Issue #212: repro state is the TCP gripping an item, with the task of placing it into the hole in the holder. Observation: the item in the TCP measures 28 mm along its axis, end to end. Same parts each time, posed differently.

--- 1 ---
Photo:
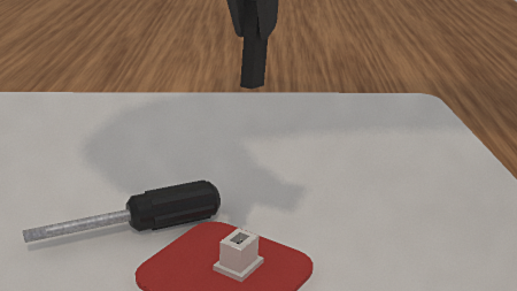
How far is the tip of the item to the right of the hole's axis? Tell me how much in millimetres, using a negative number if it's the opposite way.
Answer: 2.4
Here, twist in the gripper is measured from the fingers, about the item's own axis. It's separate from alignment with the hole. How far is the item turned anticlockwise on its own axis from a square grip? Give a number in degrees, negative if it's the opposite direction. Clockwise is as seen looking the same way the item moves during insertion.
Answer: -9
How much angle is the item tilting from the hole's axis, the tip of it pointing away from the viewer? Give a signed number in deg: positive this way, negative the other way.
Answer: -7
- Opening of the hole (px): x=239, y=238
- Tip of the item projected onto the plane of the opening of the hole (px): x=245, y=244
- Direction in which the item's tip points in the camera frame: [-0.05, 0.88, 0.47]

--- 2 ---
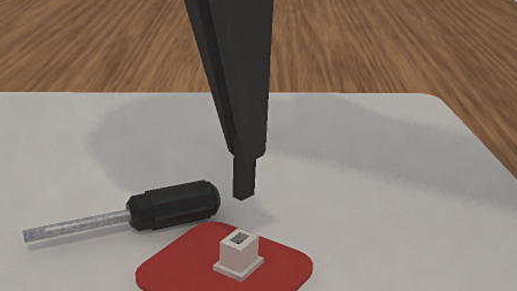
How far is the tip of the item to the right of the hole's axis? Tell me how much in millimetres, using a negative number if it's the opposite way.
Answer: 0.9
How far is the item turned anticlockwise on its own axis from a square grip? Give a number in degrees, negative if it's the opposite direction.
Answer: 10
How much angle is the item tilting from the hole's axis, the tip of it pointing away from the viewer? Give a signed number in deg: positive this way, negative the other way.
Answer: 0
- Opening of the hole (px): x=239, y=238
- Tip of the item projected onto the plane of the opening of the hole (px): x=241, y=236
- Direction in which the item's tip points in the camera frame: [0.00, 0.82, 0.58]

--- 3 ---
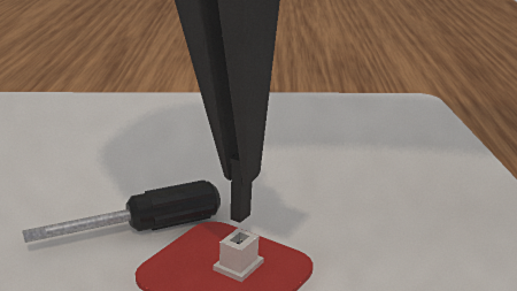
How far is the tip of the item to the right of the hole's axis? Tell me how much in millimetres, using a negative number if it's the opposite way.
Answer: 0.0
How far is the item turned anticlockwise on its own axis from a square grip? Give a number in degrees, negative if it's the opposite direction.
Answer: 0
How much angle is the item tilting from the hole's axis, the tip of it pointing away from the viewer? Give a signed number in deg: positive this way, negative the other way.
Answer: 0
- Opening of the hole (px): x=239, y=238
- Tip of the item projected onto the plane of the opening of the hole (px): x=239, y=238
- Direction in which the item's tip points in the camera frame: [0.00, 0.82, 0.58]

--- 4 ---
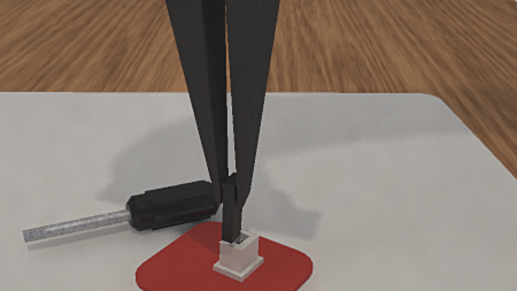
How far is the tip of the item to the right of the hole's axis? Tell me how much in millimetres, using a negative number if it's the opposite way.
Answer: -3.7
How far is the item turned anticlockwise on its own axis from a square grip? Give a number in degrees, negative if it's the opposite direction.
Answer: -10
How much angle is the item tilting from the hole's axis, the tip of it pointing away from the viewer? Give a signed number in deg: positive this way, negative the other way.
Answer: 4
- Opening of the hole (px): x=239, y=238
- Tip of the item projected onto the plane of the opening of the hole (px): x=230, y=245
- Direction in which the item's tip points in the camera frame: [-0.02, 0.78, 0.63]

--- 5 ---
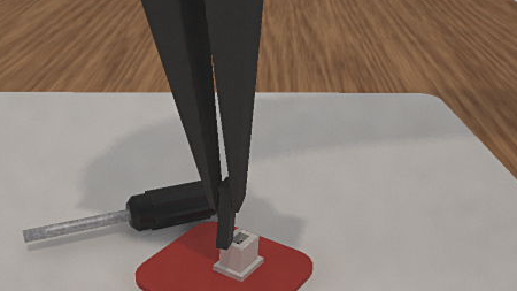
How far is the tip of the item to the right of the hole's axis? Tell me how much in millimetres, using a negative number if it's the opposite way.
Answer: -6.3
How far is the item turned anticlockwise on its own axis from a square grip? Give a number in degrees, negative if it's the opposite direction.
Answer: 0
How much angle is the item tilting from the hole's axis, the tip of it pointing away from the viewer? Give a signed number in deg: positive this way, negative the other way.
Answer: -1
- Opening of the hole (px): x=239, y=238
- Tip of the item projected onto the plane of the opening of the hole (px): x=224, y=252
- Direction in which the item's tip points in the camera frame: [-0.05, 0.83, 0.56]

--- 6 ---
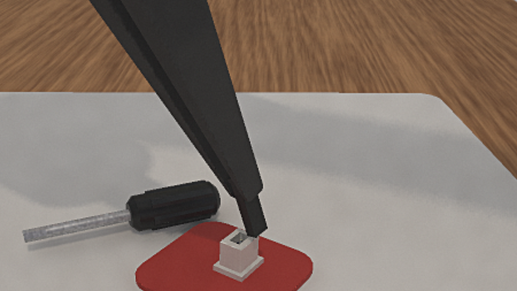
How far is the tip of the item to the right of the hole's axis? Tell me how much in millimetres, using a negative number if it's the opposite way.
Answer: 7.7
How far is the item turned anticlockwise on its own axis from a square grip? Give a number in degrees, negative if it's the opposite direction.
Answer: 4
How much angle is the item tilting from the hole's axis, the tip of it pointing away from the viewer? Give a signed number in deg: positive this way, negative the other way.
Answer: -3
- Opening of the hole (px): x=239, y=238
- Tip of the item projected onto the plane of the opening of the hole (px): x=257, y=238
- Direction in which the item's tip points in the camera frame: [0.29, 0.82, 0.49]
